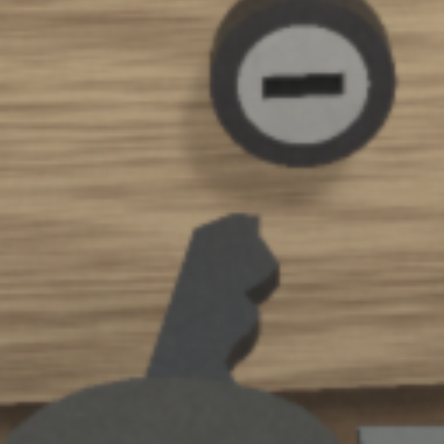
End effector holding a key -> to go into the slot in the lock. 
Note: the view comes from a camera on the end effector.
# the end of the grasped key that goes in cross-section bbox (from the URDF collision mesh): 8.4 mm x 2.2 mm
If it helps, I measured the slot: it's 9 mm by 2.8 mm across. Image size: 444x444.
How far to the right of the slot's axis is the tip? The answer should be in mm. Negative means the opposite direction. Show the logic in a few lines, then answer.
Tip at [246, 224], slot at [302, 85]
Gap along the axis ≈ 32.0 mm
Pushed straight in, it lands at [245, 73]
Its miss has a component of 57.0 px to the left
Scale that way ≈ 9.07 px/mm
Offset = 57.0 / 9.07 = 6.3 mm
So: -6.3
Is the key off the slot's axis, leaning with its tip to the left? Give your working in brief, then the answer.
Tip at [246, 224]
20 mm back along its center line: [208, 360]
If it were straight, that would be at [246, 358]
The difference has a component of 38.0 px to the left
At about 12.89 px/mm, that's 38.0 / 12.89 = 2.9 mm
Its rear end leans asin(2.9 / 20) = 8° that way, so its tip points to the right
So: no
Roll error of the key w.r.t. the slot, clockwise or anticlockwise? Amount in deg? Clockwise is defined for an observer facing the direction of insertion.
clockwise, 3°
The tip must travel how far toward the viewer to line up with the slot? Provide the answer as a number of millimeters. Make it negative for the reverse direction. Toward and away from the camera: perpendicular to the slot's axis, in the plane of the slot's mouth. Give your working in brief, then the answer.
Tip at [246, 224], slot at [302, 85]
Gap along the axis ≈ 32.0 mm
Pushed straight in, it lands at [245, 73]
Its miss has a component of 15.1 px toward the viewer
Scale that way ≈ 8.21 px/mm
Offset = 15.1 / 8.21 = 1.8 mm
So: -1.8
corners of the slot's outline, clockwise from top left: [261, 76], [343, 72], [344, 94], [262, 99]
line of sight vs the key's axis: 33°
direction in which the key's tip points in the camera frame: [0.15, -0.38, 0.91]
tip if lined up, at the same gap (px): [316, 239]
